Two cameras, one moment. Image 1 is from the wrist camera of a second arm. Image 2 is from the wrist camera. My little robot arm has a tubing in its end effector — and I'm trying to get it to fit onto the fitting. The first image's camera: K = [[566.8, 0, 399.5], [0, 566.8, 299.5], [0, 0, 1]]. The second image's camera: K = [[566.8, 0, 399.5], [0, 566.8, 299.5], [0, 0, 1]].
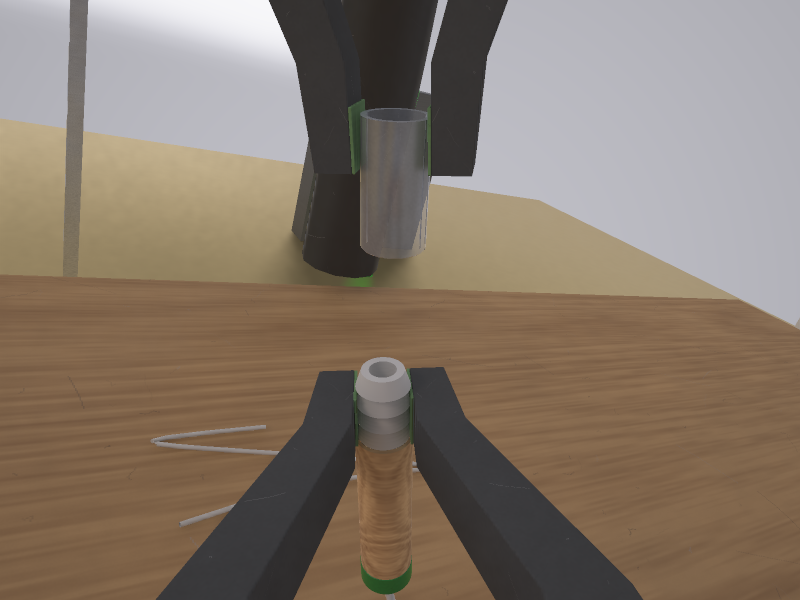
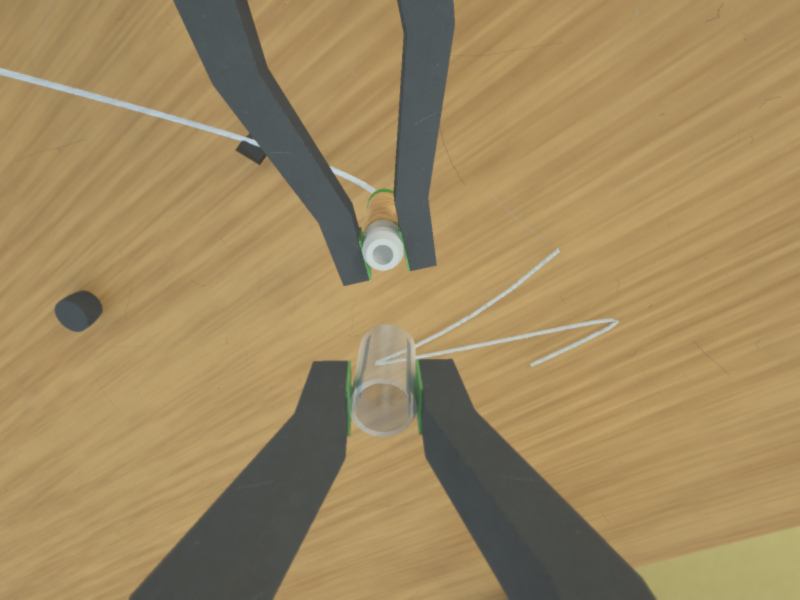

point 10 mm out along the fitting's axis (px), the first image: (382, 336)
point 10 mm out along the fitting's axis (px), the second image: (382, 263)
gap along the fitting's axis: 24.4 mm
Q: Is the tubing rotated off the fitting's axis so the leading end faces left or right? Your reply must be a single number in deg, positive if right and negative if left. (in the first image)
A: -2
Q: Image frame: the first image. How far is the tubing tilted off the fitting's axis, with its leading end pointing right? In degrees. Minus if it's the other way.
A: -2
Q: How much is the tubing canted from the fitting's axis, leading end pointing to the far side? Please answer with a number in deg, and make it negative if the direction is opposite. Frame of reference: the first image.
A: 1
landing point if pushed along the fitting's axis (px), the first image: (393, 322)
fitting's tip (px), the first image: (382, 369)
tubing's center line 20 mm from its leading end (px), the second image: (385, 380)
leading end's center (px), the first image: (393, 245)
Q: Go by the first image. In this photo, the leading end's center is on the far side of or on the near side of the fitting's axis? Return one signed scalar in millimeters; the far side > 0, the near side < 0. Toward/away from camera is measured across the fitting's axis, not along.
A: 24.3
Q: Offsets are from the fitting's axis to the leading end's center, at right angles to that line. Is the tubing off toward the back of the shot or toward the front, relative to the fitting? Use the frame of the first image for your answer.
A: Toward the back
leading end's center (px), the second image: (387, 349)
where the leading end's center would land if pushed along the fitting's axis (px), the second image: (387, 319)
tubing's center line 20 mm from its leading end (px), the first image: (395, 175)
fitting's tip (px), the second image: (382, 254)
